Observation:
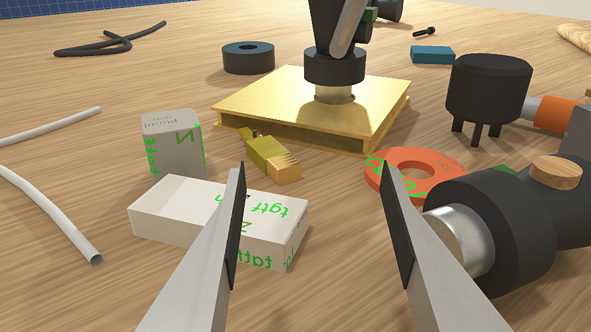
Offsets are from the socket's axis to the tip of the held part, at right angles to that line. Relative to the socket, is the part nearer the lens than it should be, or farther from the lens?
Farther

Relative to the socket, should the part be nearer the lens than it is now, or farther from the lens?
Nearer
